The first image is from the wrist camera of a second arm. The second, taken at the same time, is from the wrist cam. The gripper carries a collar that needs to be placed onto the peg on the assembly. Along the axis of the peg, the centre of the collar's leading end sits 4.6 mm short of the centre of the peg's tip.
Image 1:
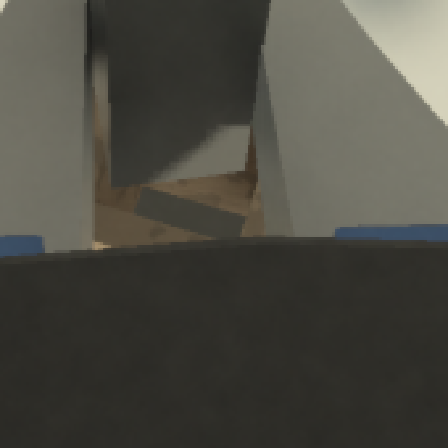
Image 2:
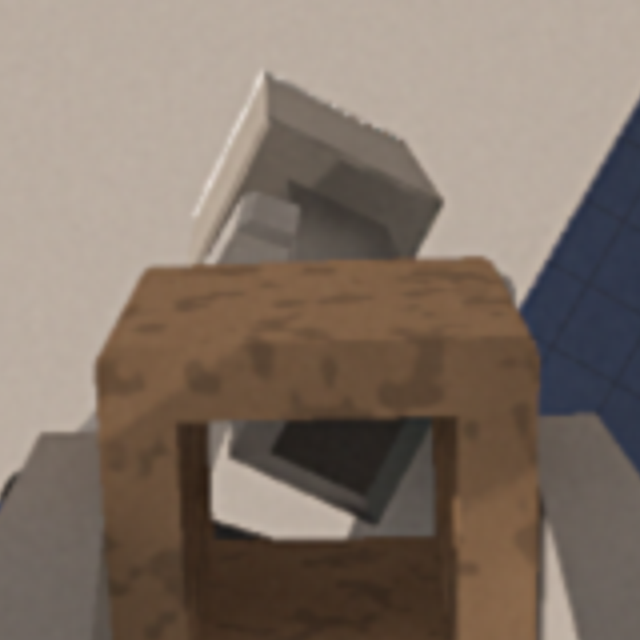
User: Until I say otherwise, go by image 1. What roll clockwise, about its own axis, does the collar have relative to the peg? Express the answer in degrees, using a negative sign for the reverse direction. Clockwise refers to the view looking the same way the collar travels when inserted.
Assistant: -28
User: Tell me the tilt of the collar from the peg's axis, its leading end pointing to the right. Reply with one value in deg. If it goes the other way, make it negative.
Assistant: -2
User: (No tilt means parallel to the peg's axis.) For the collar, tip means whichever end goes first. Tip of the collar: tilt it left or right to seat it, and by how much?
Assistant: Right by 2°
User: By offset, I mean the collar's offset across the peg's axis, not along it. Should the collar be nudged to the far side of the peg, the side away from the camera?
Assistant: No
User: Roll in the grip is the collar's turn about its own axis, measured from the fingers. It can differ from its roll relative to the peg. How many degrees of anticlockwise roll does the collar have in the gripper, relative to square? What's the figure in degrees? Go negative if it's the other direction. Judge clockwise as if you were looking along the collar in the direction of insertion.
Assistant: 0
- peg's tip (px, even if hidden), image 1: (165, 134)
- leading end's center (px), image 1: (184, 156)
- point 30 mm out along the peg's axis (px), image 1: (157, 295)
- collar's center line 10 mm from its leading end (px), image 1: (184, 215)
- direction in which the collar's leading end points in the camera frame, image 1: [-0.07, -0.63, -0.77]
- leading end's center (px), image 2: (320, 432)
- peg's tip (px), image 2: (341, 429)
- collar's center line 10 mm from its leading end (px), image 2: (320, 489)
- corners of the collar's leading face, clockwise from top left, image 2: (138, 265), (497, 254), (495, 592), (156, 598)
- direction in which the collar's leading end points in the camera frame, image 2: [0.06, -0.28, 0.96]
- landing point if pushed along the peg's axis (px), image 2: (317, 409)
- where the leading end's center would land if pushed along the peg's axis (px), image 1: (186, 125)
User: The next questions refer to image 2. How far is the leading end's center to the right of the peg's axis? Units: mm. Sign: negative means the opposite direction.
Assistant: -1.1
